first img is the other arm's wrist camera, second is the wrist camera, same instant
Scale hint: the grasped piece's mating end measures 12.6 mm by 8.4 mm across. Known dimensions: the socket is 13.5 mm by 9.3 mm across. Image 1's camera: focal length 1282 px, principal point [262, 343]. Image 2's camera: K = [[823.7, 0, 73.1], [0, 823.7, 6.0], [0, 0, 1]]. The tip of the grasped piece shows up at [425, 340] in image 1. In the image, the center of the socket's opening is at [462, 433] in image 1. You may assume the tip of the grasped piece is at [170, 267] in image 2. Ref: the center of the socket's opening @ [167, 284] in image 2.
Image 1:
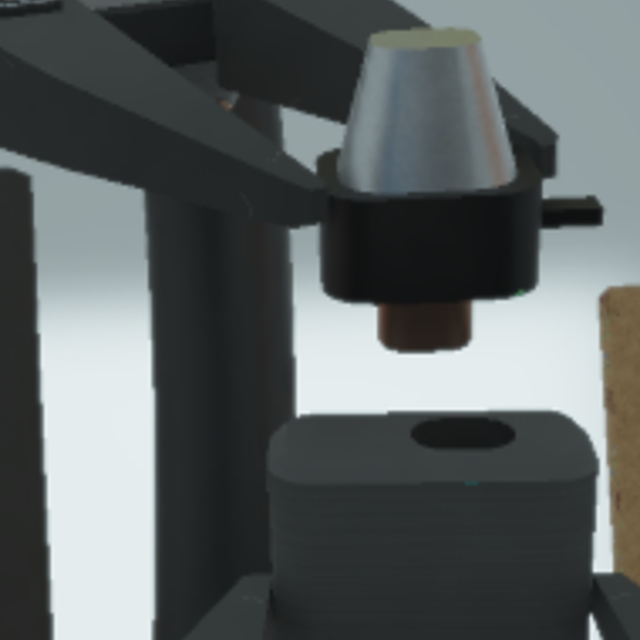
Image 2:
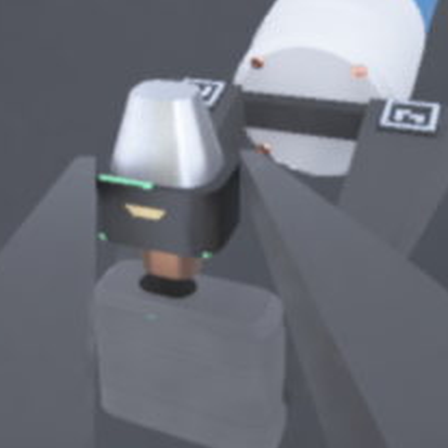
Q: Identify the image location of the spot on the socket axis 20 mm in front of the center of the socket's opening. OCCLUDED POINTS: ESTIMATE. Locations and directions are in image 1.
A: [465, 287]
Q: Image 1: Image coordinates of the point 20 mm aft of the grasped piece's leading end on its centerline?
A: [425, 195]
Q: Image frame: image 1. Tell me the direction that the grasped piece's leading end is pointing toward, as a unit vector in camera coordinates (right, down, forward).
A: [0.05, 0.91, 0.41]
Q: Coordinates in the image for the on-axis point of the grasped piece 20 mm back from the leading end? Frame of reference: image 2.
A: [168, 180]
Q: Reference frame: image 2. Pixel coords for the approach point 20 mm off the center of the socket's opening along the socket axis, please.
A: [163, 204]
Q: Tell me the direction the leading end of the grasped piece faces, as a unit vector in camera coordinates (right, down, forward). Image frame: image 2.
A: [0.06, 0.97, 0.22]
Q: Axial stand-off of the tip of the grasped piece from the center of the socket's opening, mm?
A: 10 mm
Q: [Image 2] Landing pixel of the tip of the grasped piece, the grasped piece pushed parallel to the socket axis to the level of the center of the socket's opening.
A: [173, 308]
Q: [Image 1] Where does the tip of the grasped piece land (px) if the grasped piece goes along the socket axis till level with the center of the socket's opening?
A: [425, 408]
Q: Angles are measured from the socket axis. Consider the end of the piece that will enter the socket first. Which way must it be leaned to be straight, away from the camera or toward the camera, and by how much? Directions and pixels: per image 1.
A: Toward the camera, 2°
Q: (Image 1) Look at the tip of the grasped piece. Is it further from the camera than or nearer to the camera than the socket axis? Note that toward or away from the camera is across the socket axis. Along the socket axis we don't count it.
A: further
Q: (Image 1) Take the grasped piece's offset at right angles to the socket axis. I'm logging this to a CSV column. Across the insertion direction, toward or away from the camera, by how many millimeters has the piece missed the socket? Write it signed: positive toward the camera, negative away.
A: -7
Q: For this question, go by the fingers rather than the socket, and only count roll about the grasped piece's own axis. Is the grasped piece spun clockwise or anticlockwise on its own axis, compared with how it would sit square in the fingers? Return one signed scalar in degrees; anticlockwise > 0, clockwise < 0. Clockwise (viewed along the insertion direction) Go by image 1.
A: -25
